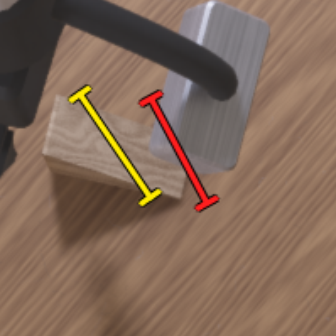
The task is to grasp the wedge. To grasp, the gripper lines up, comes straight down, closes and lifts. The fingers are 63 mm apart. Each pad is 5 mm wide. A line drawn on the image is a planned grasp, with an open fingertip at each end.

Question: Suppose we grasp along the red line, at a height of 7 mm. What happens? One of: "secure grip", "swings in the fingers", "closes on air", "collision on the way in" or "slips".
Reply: slips
